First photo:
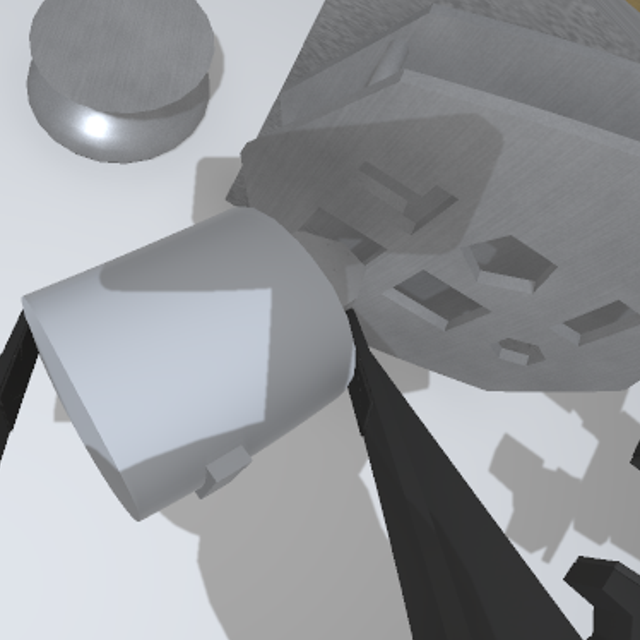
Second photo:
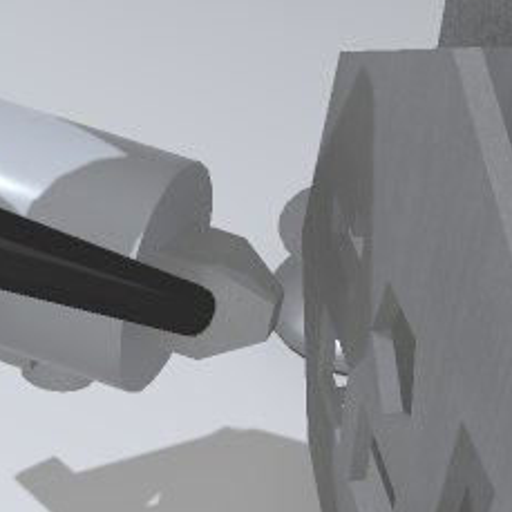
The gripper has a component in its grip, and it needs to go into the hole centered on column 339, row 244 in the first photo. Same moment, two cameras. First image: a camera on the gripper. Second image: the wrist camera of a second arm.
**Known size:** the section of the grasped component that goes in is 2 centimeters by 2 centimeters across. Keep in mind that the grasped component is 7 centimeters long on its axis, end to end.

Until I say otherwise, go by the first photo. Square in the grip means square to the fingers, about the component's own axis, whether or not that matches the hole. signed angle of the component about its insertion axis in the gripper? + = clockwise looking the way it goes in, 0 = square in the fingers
+14°

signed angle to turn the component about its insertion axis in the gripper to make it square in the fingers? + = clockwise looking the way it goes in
-14°

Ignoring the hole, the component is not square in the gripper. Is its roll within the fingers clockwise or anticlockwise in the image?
Clockwise

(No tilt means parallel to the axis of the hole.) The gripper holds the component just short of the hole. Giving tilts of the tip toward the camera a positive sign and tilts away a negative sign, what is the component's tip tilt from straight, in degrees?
-14°

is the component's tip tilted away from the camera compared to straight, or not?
yes

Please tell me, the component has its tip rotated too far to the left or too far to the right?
Too far to the right.

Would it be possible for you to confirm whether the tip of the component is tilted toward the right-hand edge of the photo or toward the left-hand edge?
It is tilted toward the right-hand edge.

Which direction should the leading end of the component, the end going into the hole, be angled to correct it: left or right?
left

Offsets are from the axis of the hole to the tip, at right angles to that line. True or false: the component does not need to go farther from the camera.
False

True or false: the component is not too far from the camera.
True

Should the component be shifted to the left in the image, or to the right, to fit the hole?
It should be shifted to the left.

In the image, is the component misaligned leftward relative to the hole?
No

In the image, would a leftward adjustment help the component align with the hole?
Yes

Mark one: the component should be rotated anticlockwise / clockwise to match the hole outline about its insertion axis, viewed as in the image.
clockwise
